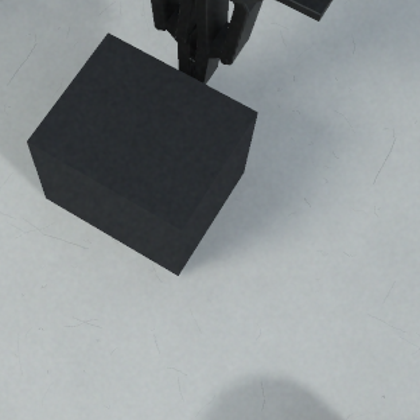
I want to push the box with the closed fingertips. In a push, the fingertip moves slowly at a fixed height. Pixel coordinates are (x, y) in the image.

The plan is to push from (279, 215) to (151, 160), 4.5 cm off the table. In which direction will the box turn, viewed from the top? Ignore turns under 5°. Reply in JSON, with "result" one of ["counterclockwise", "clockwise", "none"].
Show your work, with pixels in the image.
In the image, it goes mostly left.
The center of mass is at (144, 158).
The push's line passes through the center of mass.
Pushing left, through the center of mass, slides it with almost no turn.
Answer: {"result": "none"}
